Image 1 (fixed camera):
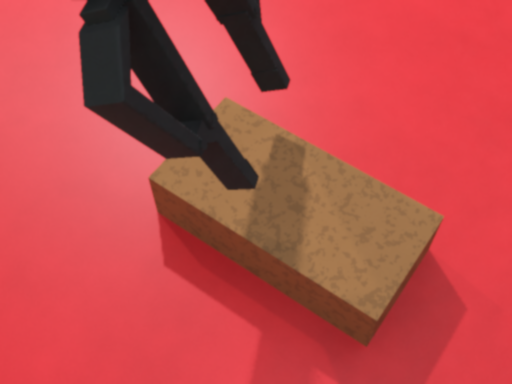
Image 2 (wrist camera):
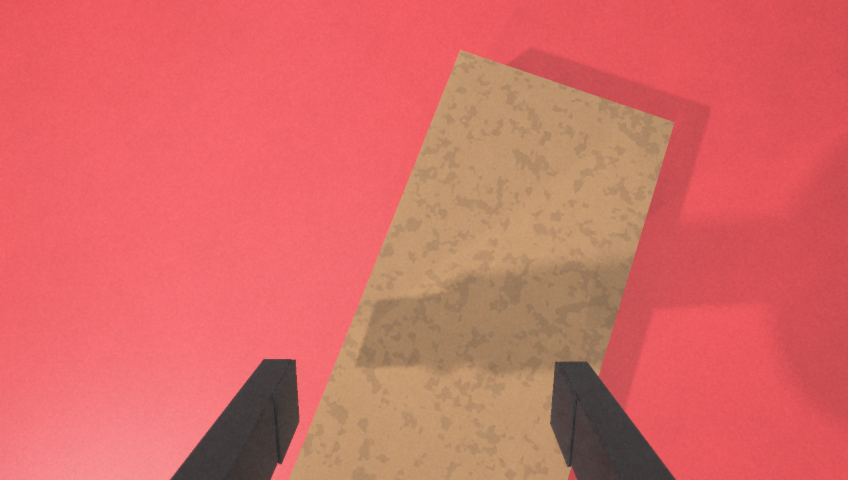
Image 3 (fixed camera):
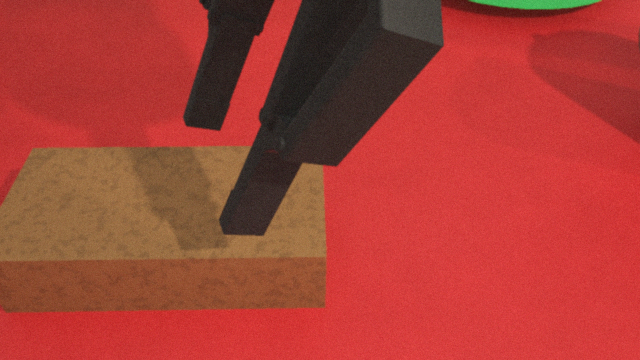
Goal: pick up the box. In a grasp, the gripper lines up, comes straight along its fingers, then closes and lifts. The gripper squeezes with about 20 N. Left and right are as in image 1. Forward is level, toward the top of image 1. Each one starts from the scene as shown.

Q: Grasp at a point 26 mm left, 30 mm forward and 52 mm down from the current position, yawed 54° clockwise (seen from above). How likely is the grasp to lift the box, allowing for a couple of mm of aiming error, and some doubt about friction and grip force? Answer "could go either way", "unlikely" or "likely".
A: unlikely

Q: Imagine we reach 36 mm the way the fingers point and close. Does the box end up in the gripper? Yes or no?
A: No
